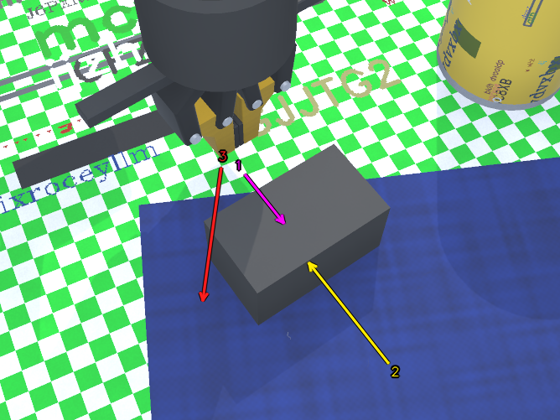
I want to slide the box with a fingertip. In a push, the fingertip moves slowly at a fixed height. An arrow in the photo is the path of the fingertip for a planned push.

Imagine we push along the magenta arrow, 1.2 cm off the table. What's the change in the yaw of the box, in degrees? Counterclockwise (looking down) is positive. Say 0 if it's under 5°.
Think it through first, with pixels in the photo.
The push goes from [245, 175] to [283, 222].
In the photo, it goes mostly down.
The center of mass is at [296, 234]. Projected to the push's height, it's at [295, 240].
The push's line passes through the center of mass.
Pushing down, through the center of mass, slides it with almost no turn.
Answer: 0
